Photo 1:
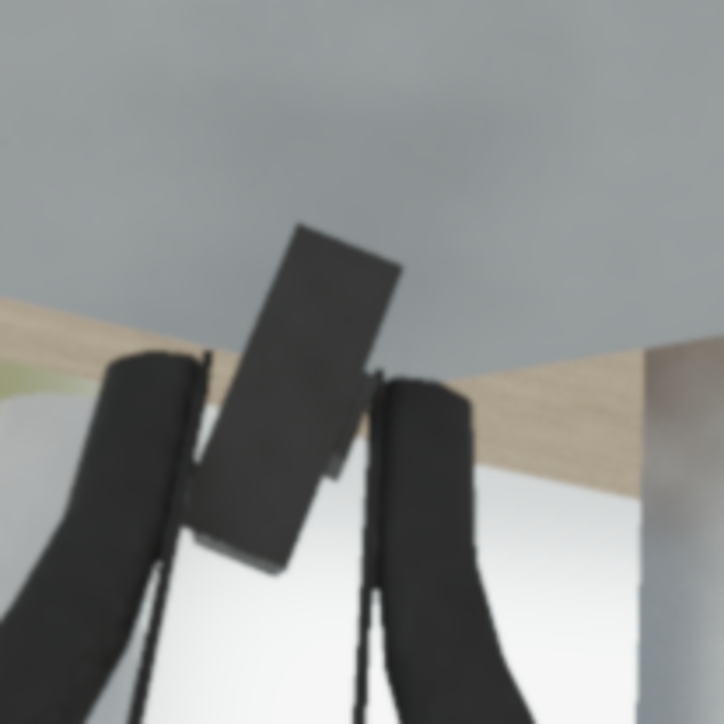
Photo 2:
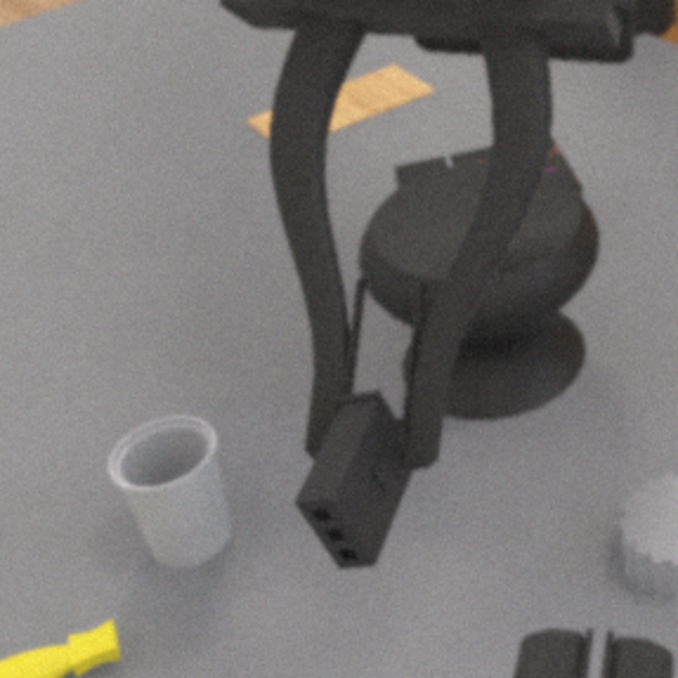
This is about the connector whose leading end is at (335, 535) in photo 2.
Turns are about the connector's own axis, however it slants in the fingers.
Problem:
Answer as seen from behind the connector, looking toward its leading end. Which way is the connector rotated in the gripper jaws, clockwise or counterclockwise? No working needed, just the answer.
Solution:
clockwise
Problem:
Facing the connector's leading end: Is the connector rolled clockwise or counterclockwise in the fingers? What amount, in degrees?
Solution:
15.3° counterclockwise
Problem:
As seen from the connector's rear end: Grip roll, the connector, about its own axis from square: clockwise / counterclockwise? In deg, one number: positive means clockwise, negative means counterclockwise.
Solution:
15.3
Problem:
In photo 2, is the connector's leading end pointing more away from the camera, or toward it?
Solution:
toward
